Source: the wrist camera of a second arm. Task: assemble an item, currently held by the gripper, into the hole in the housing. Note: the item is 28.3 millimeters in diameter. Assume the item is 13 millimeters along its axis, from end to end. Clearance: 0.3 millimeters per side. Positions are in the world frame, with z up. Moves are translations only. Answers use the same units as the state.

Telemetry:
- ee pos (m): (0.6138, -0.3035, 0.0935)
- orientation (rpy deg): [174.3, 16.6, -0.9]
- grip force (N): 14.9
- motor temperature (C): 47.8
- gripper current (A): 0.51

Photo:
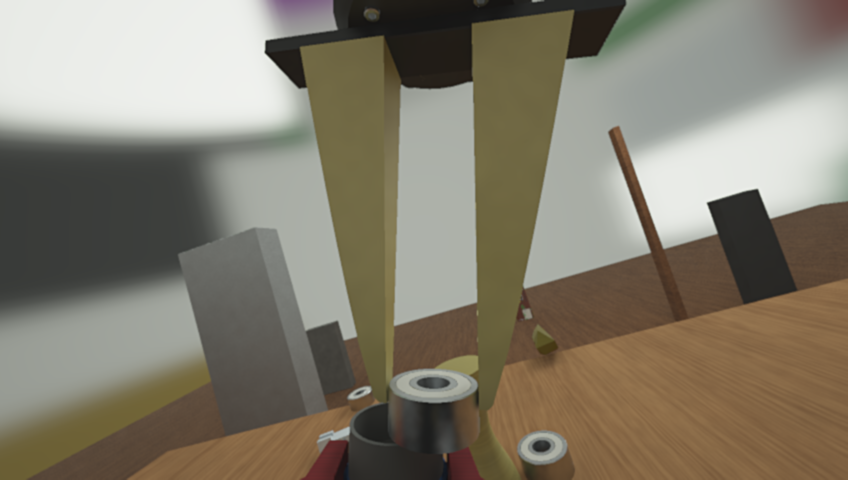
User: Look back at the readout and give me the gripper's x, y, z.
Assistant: (0.6138, -0.3035, 0.0935)

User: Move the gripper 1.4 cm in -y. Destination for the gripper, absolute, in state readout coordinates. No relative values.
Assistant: (0.6138, -0.3175, 0.0935)

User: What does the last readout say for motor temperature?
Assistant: 47.8 C
